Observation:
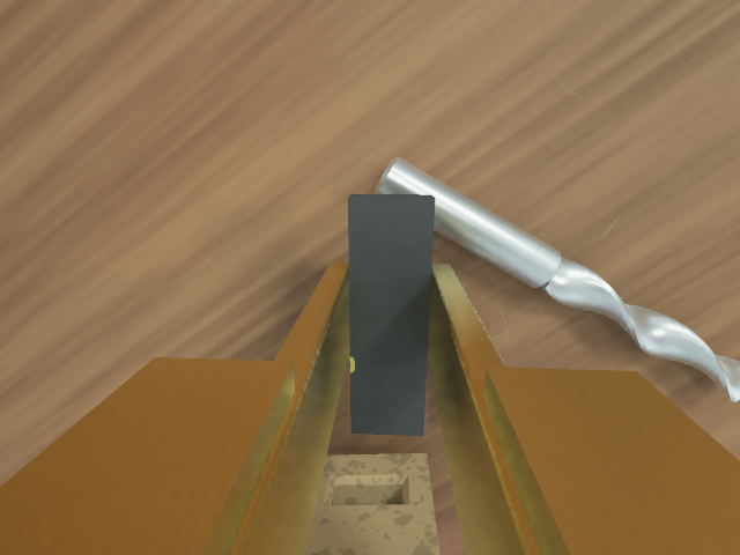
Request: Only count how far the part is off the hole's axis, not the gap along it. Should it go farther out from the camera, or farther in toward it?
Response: Farther out from the camera, 2.8 mm.
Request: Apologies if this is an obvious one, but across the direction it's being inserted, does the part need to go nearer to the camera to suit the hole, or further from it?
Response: further
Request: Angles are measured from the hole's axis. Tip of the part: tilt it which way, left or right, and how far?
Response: 4° to the right
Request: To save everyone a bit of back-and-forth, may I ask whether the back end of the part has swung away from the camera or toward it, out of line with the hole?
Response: Toward
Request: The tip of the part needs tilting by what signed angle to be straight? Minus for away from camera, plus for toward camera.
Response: +5°
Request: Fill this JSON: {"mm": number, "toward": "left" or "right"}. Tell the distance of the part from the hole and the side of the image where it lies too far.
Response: {"mm": 6.7, "toward": "right"}
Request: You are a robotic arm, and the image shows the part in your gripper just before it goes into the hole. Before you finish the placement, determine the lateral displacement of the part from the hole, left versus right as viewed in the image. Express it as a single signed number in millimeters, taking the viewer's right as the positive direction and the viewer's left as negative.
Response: +6.7 mm
